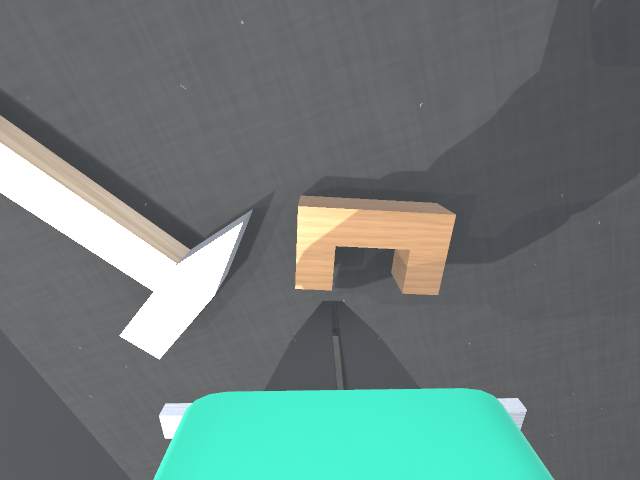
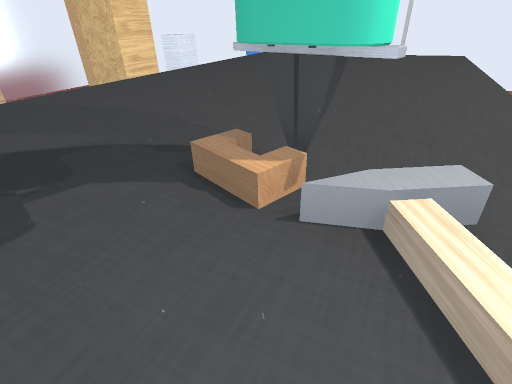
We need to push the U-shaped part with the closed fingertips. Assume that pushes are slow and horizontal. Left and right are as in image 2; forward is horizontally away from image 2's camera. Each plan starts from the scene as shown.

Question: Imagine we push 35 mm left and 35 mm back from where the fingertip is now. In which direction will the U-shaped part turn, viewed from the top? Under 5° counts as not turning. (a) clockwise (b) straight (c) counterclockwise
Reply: a

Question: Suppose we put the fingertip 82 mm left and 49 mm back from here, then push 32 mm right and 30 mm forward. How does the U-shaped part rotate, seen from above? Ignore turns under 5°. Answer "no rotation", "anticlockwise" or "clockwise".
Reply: no rotation

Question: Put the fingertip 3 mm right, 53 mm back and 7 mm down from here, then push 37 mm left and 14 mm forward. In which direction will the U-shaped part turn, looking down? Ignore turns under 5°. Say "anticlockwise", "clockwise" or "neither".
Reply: clockwise

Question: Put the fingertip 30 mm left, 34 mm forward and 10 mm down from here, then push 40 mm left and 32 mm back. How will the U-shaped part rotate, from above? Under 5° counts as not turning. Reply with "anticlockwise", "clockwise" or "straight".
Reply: anticlockwise

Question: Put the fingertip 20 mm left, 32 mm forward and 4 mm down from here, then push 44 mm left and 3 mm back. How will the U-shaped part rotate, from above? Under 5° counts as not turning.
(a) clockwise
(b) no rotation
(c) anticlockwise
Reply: c

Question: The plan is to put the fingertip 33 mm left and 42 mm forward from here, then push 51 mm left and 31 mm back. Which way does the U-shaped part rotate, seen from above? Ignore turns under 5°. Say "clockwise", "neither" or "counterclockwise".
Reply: counterclockwise

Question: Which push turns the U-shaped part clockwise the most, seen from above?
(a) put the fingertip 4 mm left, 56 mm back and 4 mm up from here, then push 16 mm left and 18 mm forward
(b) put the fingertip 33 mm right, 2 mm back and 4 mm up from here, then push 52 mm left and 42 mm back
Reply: (b)
